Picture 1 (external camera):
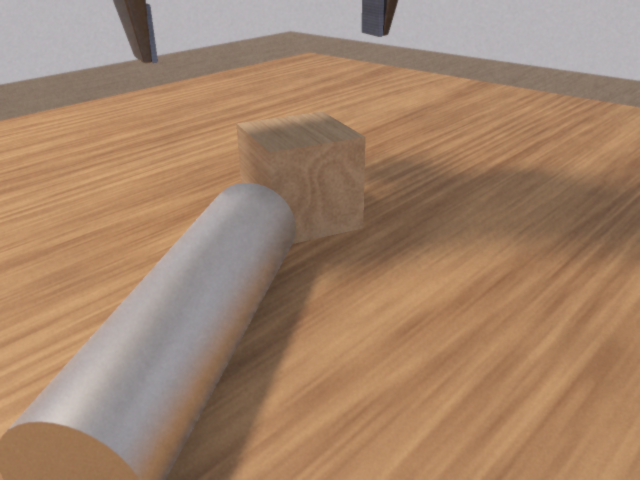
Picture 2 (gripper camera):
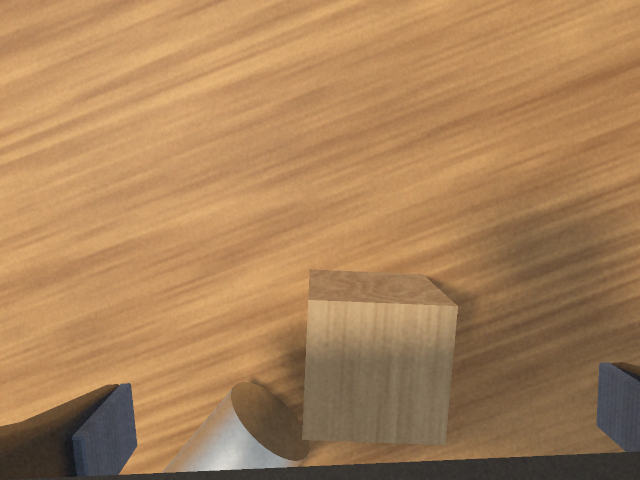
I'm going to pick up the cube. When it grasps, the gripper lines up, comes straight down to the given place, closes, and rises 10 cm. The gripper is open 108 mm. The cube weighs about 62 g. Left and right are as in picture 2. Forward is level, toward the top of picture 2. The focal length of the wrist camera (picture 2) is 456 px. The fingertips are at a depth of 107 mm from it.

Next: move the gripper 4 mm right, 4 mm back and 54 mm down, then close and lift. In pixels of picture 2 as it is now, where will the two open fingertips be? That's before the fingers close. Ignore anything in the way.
(206, 346) and (513, 333)

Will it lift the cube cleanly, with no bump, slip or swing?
Yes.

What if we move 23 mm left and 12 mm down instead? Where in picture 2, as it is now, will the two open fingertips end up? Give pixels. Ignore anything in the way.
(63, 391) and (480, 372)

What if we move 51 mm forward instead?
(121, 192) and (616, 171)

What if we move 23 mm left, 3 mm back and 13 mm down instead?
(65, 399) and (477, 381)

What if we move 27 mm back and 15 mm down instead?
(162, 476) and (554, 459)

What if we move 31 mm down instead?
(175, 361) and (533, 345)
